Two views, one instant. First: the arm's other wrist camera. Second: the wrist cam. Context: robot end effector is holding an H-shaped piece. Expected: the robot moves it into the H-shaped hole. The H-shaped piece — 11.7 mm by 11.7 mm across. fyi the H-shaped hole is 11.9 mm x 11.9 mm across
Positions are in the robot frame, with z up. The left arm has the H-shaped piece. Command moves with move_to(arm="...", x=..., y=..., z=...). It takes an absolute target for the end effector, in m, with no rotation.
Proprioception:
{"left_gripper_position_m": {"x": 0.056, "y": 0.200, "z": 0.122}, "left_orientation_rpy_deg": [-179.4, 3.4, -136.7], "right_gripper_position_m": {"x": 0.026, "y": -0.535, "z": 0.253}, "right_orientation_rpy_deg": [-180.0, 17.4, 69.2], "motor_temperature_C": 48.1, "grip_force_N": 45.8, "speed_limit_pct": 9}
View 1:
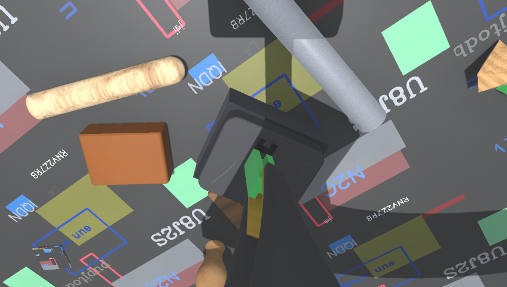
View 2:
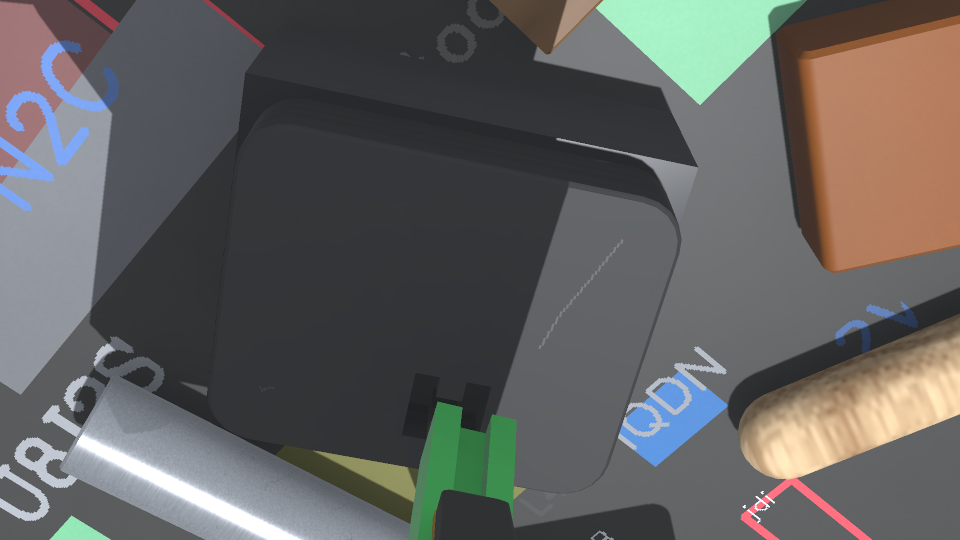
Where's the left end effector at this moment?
{"x": 0.056, "y": 0.200, "z": 0.122}
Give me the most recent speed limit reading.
9%
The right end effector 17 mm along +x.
move_to(arm="right", x=0.043, y=-0.535, z=0.253)
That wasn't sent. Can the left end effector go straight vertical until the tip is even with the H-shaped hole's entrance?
move_to(arm="left", x=0.056, y=0.200, z=0.111)
